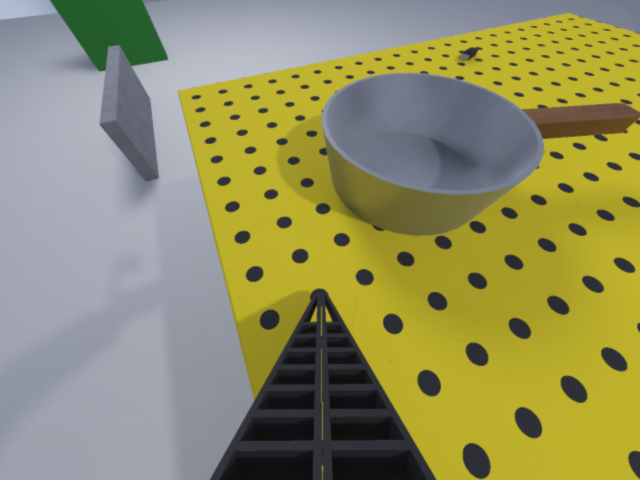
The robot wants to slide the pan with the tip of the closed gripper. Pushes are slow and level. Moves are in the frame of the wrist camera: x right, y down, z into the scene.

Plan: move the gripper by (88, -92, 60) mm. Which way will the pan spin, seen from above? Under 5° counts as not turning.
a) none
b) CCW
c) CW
b

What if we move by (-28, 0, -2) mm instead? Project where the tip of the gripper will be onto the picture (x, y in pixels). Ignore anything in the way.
(276, 298)

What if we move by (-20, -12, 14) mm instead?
(291, 274)

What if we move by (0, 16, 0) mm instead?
(321, 323)
